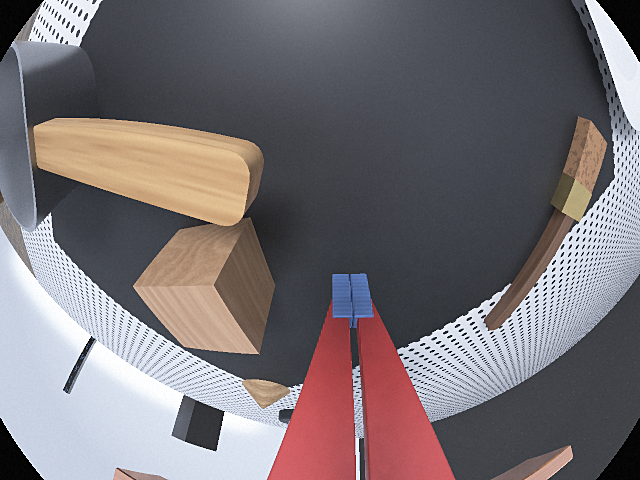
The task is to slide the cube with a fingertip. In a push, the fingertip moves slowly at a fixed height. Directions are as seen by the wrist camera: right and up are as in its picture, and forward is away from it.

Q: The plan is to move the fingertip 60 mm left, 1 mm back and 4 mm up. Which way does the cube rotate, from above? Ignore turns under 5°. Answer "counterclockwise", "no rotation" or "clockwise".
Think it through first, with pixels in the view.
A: The push goes from (348, 280) to (225, 269).
In the view, it goes mostly left.
The center of mass is at (211, 287).
The push's line passes above the center of mass.
Pushing left, above the center of mass, turns it counterclockwise.
Answer: counterclockwise

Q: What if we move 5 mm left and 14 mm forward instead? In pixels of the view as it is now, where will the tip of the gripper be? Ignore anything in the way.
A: (336, 275)

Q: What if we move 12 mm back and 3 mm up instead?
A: (352, 278)

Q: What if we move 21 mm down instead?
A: (347, 321)
